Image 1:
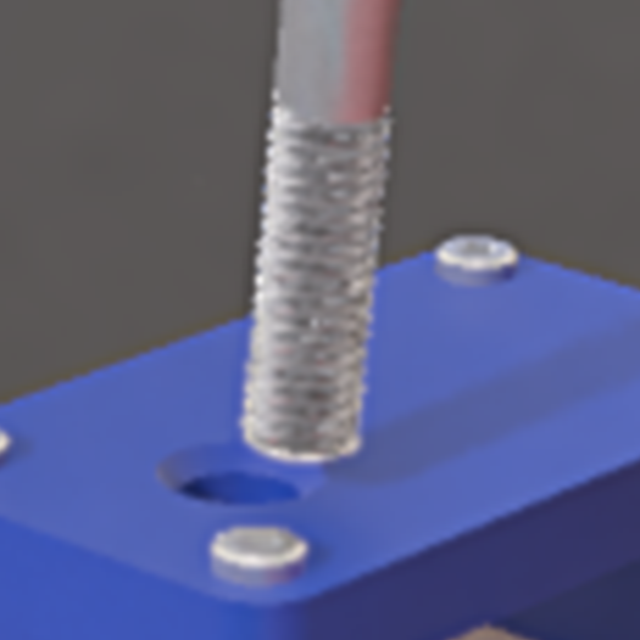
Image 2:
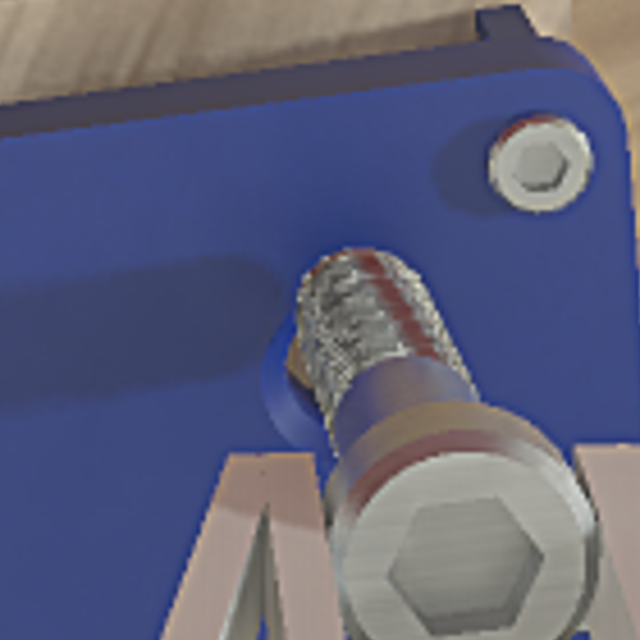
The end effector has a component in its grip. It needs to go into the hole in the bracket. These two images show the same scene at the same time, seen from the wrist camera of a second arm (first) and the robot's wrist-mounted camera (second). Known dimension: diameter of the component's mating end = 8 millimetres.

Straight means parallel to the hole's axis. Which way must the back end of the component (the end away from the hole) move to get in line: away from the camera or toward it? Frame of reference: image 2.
Away from the camera

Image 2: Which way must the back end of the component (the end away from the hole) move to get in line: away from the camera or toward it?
Away from the camera

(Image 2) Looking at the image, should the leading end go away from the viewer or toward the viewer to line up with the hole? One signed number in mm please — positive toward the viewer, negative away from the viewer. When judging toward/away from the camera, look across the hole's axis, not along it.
-5

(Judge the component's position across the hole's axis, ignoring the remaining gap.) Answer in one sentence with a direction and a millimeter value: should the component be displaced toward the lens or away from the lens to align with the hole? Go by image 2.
It should be displaced 5 mm away from the lens.

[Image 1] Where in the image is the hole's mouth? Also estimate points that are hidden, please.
(240, 472)

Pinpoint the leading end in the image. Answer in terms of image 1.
(299, 440)

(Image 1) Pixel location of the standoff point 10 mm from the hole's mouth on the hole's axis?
(244, 334)

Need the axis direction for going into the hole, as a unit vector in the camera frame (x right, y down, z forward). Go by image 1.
[-0.01, 0.91, 0.42]

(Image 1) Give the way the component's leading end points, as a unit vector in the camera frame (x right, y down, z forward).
[-0.07, 0.88, 0.47]

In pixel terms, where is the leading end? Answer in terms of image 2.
(360, 311)

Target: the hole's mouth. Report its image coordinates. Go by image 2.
(358, 376)

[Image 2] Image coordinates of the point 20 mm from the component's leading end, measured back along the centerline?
(399, 405)

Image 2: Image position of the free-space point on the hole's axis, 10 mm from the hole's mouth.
(376, 436)

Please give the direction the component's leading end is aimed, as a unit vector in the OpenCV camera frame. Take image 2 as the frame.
[-0.01, -0.24, 0.97]

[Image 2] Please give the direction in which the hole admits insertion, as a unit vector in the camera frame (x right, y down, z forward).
[-0.02, -0.32, 0.95]

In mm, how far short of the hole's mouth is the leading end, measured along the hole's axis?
4 mm

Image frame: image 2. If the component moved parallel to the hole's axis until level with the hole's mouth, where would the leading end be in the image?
(353, 289)

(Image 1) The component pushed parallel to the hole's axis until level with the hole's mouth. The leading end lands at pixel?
(298, 495)

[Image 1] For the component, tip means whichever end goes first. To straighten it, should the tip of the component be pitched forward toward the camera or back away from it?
The tip should be pitched forward toward the camera.
